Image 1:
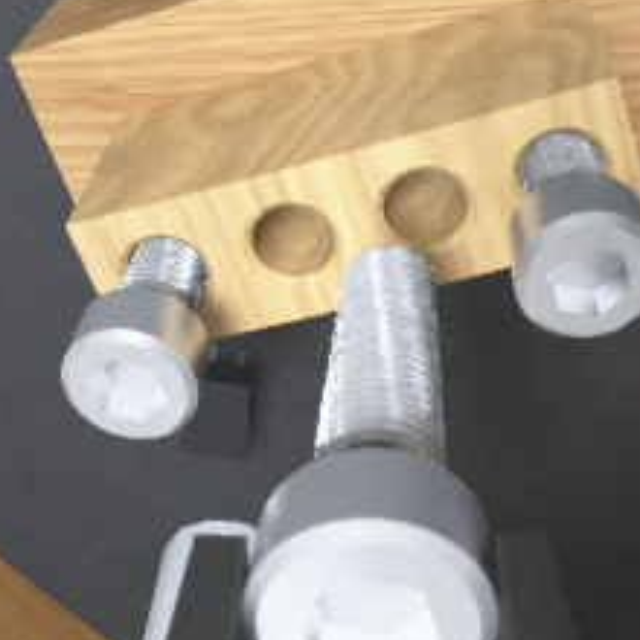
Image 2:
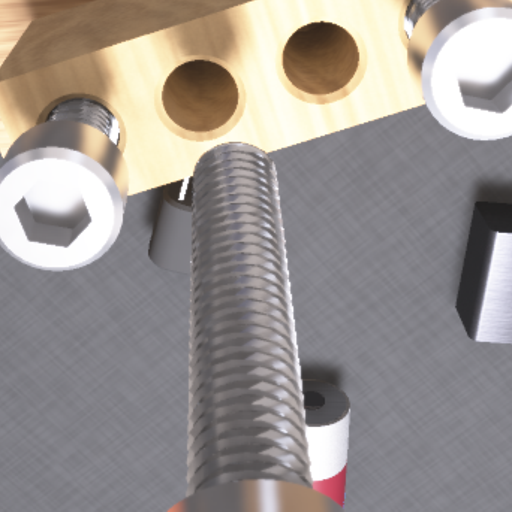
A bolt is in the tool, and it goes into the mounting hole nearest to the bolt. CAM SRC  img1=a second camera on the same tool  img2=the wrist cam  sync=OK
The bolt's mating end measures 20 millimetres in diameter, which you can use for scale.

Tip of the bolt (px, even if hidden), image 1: [388, 285]
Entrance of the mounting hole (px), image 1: [425, 211]
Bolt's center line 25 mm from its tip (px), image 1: [386, 334]
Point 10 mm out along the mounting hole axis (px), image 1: [426, 232]
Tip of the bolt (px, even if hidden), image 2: [234, 175]
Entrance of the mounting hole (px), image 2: [200, 98]
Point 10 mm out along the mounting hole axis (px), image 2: [199, 111]
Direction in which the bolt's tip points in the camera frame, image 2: [-0.04, -0.48, 0.88]
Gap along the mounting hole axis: 0.0402 m
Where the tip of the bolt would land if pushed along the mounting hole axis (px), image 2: [231, 114]
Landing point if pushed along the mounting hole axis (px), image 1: [391, 194]
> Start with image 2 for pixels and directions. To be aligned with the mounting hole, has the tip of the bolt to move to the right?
No
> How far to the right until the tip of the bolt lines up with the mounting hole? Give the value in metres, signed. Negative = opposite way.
-0.0084
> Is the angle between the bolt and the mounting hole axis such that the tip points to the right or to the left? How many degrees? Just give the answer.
Left, 0.5°
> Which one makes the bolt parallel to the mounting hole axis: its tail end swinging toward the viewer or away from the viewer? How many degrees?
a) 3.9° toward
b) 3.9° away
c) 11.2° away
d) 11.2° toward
d
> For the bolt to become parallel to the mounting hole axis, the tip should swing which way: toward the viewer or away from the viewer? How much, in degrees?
Away, 11.2°
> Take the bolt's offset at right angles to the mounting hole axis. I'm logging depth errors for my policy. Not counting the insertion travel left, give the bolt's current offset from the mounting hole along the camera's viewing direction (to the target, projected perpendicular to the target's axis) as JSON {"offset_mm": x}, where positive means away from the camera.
{"offset_mm": 4.7}
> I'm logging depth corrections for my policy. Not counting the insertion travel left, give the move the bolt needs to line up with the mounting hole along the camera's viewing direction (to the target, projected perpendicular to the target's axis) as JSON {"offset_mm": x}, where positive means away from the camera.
{"offset_mm": -4.7}
